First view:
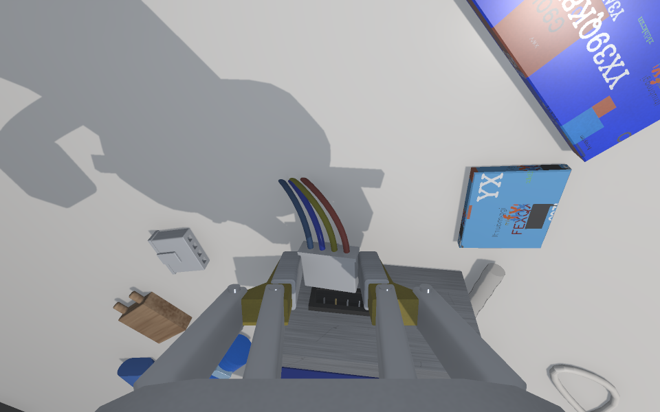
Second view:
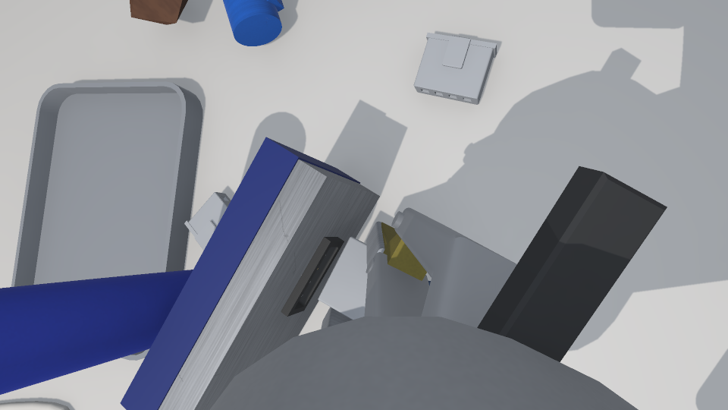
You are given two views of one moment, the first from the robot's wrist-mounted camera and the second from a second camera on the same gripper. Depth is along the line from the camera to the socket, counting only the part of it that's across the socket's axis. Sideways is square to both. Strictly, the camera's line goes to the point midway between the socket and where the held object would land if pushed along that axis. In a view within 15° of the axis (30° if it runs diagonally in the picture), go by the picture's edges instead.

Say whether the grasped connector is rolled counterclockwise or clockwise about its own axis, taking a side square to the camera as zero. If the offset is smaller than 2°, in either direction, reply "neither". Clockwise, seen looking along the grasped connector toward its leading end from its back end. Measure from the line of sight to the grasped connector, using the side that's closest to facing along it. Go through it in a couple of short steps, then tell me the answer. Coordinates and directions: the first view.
Across its leading end, its midline runs from (306, 280) to (357, 287)
Square to the camera, that would run from (305, 286) to (357, 281)
So it's rolled about 19° clockwise
=> Clockwise
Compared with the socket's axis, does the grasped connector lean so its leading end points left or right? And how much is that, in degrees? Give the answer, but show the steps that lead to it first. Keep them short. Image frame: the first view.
Leading end at (331, 283)
20 mm back along its center line: (328, 253)
If it were straight, that would be at (332, 256)
The difference has a component of 3.4 px left
At about 2.08 px/mm, that's 3.4 / 2.08 = 1.6 mm
Its back end leans asin(1.6 / 20) = 5° that way, so its leading end points right
=> 5° right
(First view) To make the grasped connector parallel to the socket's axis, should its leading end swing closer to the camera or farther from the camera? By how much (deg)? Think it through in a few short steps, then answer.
If it were straight, the grasped connector would be seen about 40° from end-on
It's seen about 45° from end-on
Its back end leans 45 - 40 = 5° farther from the camera, so its leading end points closer to the camera
=> 5° farther
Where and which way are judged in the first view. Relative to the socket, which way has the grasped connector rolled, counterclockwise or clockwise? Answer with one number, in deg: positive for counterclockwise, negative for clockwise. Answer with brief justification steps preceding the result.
Across its leading end, its midline runs from (306, 280) to (357, 287)
Matched to the socket, that would run from (305, 282) to (357, 284)
So it's rolled about 9° clockwise
=> -9
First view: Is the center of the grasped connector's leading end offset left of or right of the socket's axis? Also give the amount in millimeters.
5.5 mm left
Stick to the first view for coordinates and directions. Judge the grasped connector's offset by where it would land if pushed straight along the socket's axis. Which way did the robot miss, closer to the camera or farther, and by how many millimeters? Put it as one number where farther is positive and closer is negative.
+6.3 mm
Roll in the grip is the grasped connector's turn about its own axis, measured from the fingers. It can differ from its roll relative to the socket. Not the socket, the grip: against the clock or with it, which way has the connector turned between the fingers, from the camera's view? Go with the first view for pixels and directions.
with
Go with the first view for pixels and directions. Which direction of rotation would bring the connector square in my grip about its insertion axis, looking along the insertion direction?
Counterclockwise
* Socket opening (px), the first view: (341, 297)
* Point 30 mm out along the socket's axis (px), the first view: (344, 255)
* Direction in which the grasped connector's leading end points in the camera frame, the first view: [0.07, 0.85, 0.52]
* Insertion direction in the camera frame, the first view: [-0.01, 0.80, 0.60]
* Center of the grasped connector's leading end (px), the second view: (336, 267)
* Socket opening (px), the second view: (316, 277)
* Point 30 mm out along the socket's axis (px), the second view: (381, 325)
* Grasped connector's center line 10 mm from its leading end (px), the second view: (358, 280)
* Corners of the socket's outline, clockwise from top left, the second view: (330, 247), (339, 246), (304, 306), (293, 310)
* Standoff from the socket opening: 3.0 mm
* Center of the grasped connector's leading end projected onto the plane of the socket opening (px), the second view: (330, 263)
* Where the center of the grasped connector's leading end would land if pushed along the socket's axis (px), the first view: (331, 287)
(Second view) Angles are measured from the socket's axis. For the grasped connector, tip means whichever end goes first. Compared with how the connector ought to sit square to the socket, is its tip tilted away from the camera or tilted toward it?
Toward it
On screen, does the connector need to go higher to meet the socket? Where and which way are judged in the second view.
No
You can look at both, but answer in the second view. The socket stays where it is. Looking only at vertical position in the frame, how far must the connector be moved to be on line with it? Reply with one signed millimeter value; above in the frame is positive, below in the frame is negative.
-7.4 mm
